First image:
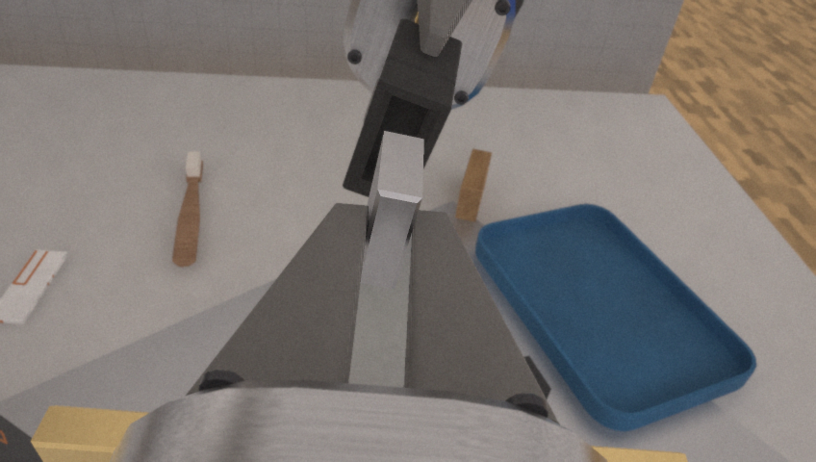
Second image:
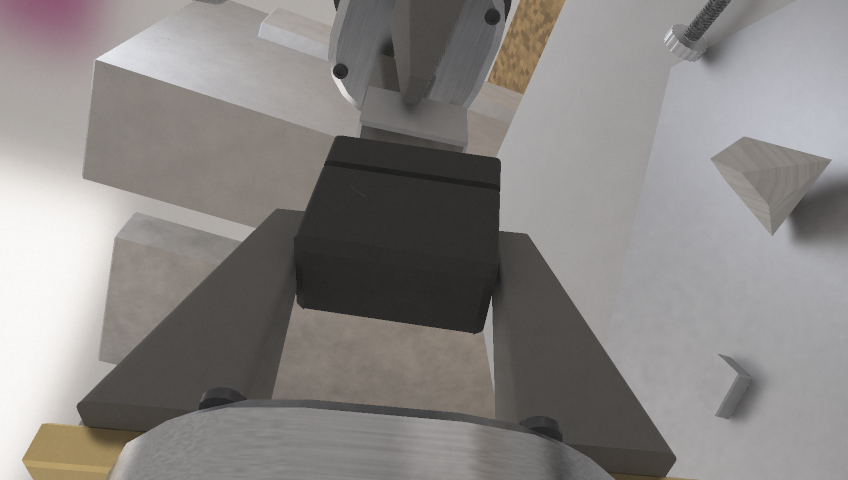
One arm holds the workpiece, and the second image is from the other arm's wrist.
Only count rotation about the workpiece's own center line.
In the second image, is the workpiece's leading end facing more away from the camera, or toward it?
toward
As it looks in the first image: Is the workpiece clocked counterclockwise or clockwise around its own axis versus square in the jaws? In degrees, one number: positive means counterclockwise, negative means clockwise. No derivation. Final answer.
-8
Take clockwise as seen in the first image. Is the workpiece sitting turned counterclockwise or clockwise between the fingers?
clockwise
